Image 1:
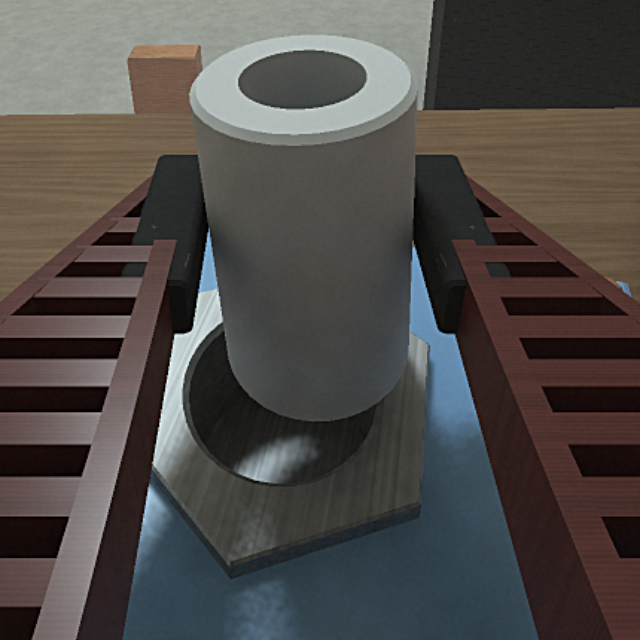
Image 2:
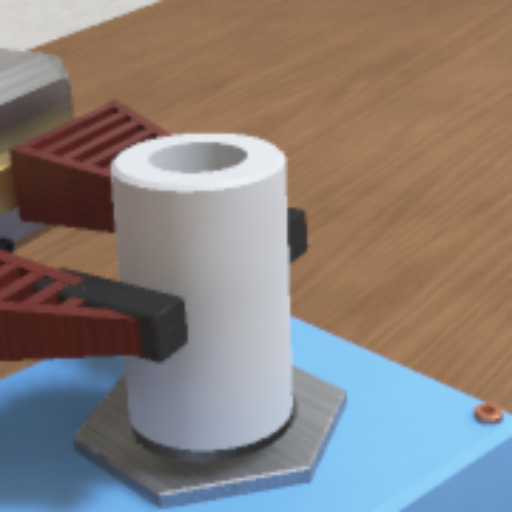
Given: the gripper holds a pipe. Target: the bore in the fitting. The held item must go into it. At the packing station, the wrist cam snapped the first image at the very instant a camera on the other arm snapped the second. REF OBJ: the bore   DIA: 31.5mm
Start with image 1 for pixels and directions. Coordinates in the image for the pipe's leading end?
[317, 335]
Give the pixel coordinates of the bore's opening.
[283, 381]
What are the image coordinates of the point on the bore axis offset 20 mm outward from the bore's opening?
[280, 293]
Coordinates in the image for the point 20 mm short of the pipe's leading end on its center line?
[311, 244]
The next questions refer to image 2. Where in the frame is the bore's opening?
[211, 412]
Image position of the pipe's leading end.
[210, 407]
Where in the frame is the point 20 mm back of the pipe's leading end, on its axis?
[205, 310]
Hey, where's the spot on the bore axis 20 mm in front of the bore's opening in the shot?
[203, 320]
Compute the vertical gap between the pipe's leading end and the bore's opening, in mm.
5.7
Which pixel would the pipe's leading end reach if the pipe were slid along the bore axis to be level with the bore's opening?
[213, 432]
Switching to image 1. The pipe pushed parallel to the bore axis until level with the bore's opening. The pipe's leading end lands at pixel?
[316, 358]
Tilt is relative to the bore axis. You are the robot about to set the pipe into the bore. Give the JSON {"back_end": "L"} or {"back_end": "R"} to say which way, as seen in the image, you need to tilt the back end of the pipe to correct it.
{"back_end": "R"}
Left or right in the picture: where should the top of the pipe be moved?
Right
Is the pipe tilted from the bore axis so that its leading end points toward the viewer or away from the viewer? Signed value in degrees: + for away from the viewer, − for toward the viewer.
0
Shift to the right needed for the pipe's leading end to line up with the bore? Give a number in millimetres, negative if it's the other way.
-5.8
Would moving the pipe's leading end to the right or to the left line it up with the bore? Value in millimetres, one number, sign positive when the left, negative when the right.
5.8
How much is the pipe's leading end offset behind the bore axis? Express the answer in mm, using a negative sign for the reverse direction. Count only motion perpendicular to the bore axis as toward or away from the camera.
4.6
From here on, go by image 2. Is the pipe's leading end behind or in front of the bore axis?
In front
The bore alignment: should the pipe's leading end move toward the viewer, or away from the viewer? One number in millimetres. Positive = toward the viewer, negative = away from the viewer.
-7.4
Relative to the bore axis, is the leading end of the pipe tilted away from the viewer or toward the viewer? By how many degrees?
2° toward
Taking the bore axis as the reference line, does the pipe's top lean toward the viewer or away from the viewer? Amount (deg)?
2° away
